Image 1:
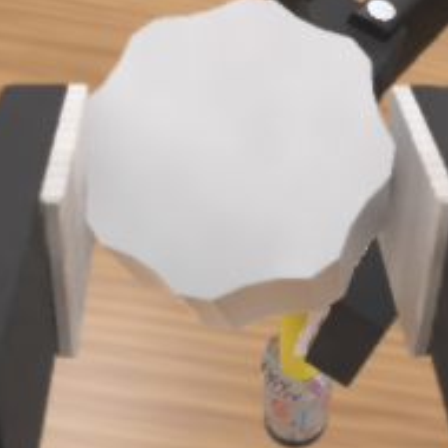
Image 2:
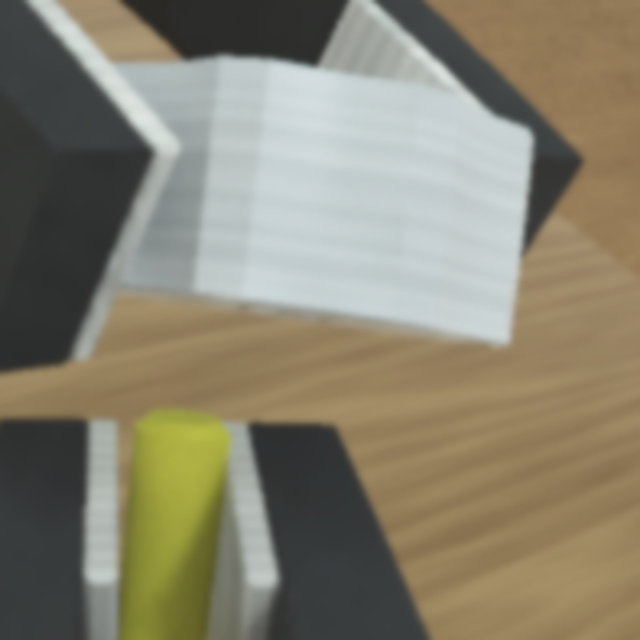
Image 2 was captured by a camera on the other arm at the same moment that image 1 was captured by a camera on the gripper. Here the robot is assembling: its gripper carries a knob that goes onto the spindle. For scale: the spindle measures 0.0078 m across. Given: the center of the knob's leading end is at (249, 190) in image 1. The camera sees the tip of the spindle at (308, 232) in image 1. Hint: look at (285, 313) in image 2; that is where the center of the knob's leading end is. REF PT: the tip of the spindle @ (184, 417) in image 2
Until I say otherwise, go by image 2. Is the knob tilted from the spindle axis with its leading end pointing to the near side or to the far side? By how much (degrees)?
Near side, 7.8°
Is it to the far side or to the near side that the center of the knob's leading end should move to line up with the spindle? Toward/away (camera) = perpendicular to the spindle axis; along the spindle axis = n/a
Near side
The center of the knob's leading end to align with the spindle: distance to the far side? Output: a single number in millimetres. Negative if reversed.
-3.0
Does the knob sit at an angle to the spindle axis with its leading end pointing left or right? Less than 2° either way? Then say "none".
none
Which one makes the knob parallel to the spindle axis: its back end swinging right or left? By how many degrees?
Left, 1.0°
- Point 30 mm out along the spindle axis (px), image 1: (313, 121)
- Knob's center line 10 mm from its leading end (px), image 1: (238, 161)
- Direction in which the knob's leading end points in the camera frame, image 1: [0.23, 0.31, 0.92]
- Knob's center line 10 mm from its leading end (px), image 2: (300, 191)
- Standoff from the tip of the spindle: 8.9 mm
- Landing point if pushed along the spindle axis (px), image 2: (273, 420)
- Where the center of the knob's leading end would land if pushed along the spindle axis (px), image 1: (252, 218)
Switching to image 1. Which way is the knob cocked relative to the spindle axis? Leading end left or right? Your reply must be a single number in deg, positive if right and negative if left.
5.7
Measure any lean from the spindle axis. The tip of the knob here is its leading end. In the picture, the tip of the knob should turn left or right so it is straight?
left
